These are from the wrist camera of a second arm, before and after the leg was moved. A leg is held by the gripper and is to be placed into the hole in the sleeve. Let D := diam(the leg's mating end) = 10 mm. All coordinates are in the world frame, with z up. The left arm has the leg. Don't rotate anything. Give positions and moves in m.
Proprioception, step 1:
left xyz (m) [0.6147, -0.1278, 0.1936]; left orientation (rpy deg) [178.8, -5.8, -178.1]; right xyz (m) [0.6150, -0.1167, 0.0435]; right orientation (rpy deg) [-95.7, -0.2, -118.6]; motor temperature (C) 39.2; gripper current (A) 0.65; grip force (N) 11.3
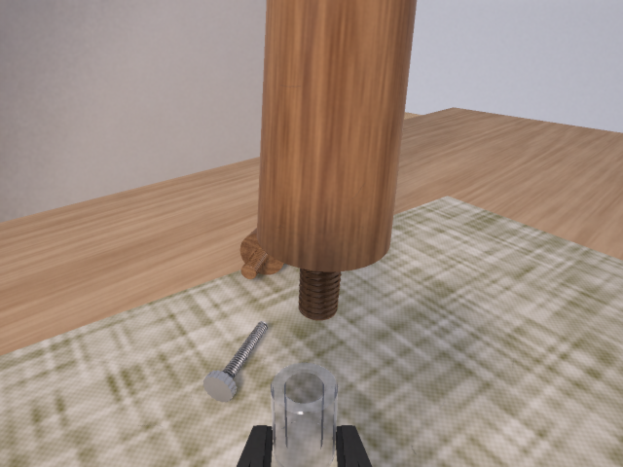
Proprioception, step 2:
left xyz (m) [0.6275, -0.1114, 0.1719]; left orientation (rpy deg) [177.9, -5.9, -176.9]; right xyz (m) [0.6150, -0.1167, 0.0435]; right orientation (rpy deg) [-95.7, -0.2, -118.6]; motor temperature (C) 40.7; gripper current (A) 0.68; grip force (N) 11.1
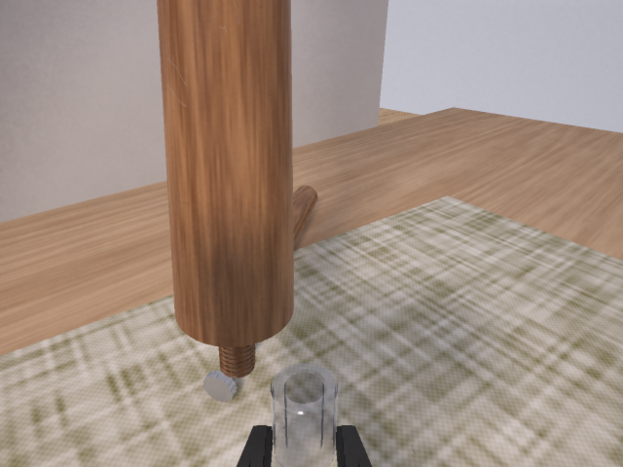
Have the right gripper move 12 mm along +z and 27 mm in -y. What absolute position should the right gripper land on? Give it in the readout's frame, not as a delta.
[0.6150, -0.1437, 0.0555]

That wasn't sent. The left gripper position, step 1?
[0.6147, -0.1278, 0.1936]

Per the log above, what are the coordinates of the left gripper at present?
[0.6275, -0.1114, 0.1719]

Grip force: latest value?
11.1 N
